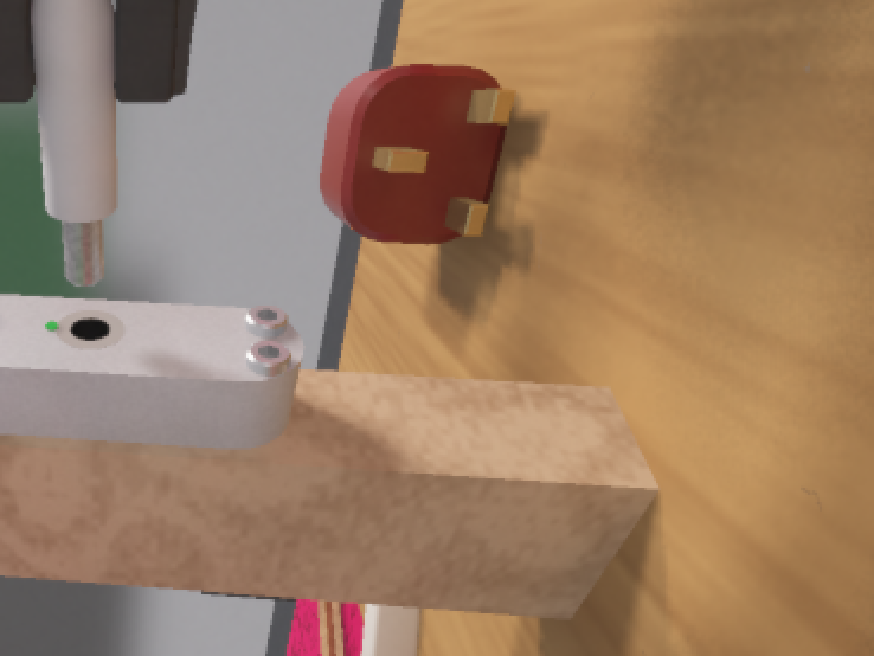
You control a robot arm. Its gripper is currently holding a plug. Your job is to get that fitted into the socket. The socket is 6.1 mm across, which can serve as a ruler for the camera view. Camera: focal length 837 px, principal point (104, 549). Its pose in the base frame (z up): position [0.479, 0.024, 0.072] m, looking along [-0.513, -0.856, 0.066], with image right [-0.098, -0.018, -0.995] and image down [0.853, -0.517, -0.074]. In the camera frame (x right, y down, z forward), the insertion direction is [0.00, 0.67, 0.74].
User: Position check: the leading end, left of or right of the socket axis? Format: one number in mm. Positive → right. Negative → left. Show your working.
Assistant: Leading end at (85, 279), socket at (90, 329)
Gap along the axis ≈ 8.5 mm
Pushed straight in, it lands at (85, 330)
Its miss has a component of 4.5 px left
Scale that way ≈ 6.62 px/mm
Offset = 4.5 / 6.62 = 0.7 mm
So: -0.7
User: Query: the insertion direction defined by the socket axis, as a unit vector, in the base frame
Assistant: [0.19, -0.98, 0.00]
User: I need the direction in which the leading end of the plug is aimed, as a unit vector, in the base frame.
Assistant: [0.18, -0.98, -0.03]
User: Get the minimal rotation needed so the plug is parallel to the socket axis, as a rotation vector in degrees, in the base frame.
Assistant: [-1, 0, 0]
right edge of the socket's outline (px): (110, 329)
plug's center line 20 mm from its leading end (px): (78, 135)
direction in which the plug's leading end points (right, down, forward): [0.03, 0.66, 0.75]
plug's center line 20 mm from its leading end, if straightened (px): (82, 135)
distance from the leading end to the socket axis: 0.7 mm
